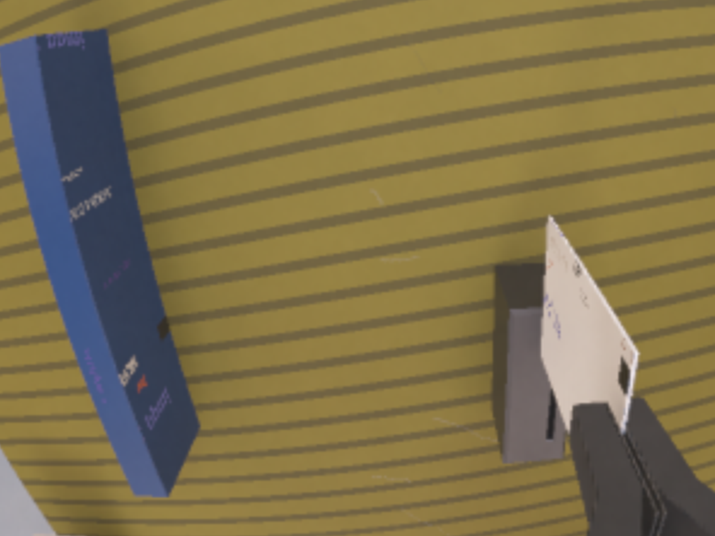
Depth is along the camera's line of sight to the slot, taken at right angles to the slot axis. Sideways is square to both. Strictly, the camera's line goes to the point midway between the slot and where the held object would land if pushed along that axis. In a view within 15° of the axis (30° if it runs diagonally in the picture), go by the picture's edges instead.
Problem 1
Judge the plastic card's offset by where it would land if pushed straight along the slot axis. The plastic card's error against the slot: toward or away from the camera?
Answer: Toward
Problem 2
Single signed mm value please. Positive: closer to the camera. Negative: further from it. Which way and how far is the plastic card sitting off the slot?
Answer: 42.4
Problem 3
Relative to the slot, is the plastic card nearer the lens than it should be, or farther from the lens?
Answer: Nearer
